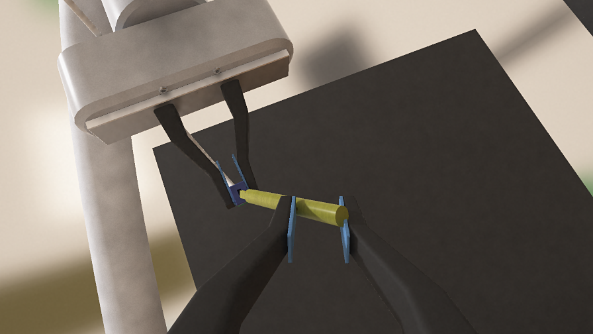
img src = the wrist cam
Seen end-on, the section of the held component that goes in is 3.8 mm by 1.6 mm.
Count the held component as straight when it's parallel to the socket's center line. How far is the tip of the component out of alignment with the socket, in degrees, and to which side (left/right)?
24 degrees, left
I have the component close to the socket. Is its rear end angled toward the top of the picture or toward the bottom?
Bottom
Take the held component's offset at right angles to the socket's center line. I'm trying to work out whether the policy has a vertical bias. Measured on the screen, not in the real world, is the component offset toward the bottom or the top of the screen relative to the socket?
Bottom
